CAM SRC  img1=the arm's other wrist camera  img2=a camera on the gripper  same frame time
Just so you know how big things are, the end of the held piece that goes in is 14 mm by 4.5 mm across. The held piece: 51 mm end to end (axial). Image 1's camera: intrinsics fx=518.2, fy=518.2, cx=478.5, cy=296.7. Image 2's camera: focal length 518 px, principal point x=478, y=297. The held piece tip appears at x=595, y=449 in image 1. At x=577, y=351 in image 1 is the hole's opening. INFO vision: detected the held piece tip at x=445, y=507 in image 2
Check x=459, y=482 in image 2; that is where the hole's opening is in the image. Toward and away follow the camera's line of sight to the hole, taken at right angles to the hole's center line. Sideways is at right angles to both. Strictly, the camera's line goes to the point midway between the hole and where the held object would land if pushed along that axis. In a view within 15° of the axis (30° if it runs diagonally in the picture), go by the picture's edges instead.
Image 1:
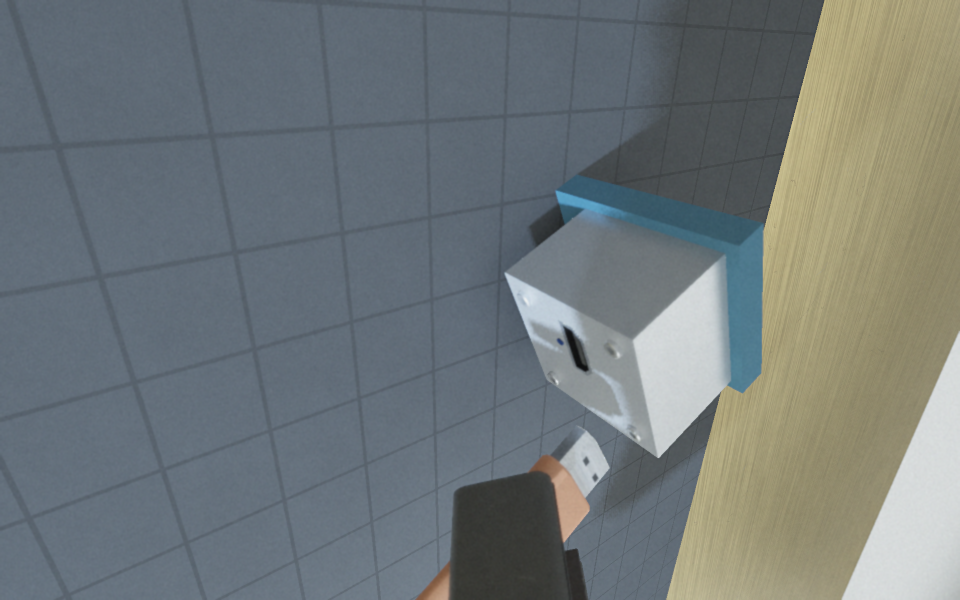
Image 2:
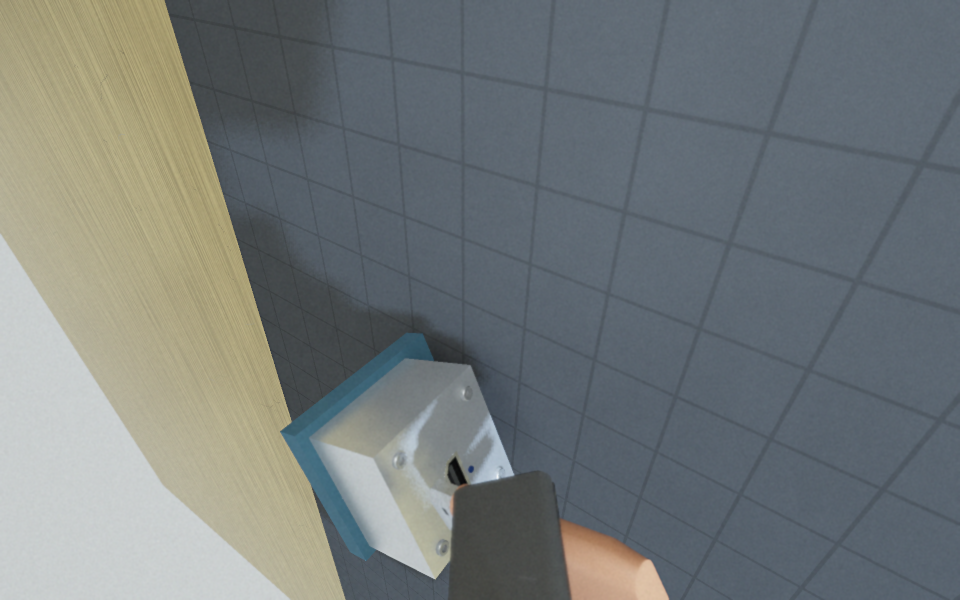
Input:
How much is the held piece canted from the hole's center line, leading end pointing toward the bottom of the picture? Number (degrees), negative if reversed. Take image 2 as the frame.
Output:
-2

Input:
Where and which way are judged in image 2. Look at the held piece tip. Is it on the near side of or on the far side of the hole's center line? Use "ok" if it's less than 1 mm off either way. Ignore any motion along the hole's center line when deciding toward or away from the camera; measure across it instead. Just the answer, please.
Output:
Near side

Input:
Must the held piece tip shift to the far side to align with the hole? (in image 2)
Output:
Yes

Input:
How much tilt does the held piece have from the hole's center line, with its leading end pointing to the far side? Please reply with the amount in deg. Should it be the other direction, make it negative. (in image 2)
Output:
+4

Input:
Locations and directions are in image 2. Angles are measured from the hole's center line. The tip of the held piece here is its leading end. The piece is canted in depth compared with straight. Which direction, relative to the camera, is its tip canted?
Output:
Away from the camera

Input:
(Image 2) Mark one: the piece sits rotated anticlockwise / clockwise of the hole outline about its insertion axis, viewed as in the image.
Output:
anticlockwise

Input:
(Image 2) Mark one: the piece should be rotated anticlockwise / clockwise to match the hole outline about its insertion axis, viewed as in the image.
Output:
clockwise
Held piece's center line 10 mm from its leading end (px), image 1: x=564, y=485
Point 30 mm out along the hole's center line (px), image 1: x=477, y=440
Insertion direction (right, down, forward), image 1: [0.75, -0.59, 0.30]
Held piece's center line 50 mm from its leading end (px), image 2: x=648, y=594
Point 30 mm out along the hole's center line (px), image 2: x=552, y=512
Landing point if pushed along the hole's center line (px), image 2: x=409, y=493
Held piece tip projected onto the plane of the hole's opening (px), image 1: x=634, y=410
